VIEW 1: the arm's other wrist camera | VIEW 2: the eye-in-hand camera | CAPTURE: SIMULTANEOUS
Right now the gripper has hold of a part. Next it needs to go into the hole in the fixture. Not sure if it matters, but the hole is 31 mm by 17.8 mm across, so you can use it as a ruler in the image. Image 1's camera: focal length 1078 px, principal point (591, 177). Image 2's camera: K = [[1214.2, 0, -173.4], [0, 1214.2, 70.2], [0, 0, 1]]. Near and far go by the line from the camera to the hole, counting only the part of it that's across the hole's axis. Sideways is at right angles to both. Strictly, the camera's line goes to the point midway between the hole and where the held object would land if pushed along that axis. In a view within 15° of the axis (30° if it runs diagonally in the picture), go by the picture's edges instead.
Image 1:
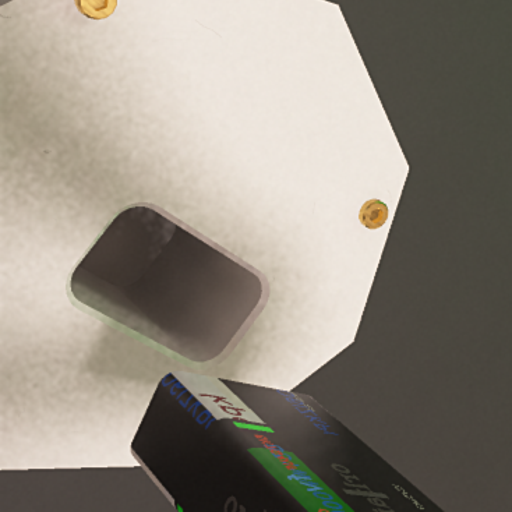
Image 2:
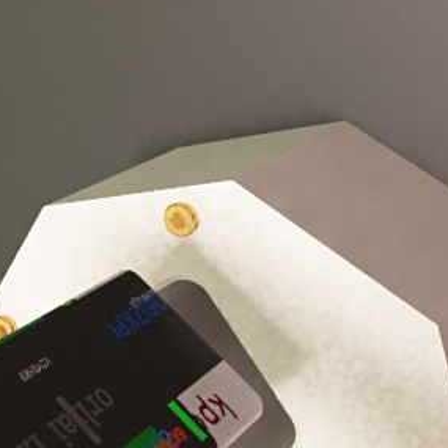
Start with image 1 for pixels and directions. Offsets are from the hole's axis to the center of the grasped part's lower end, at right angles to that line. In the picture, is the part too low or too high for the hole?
It's too low in the picture.
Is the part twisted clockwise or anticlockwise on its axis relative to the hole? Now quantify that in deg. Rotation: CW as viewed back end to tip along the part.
14° anticlockwise
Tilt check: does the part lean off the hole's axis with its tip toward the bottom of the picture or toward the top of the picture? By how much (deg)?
0°
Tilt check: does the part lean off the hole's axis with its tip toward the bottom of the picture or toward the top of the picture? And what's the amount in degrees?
0°
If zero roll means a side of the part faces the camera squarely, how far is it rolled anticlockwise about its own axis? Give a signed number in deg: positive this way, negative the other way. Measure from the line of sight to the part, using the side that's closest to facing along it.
+29
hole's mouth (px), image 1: (174, 289)
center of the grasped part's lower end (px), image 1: (227, 425)
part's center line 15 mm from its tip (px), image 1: (274, 472)
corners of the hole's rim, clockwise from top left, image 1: (134, 198), (274, 286), (211, 372), (60, 292)
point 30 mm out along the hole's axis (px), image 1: (258, 362)
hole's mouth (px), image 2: (203, 378)
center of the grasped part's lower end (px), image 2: (166, 362)
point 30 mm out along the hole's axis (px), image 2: (119, 446)
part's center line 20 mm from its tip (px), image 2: (102, 410)
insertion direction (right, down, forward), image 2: [0.64, -0.14, 0.75]
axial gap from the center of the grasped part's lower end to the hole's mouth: 24.2 mm
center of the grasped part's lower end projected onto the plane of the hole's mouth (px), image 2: (232, 314)
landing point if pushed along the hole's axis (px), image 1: (164, 361)
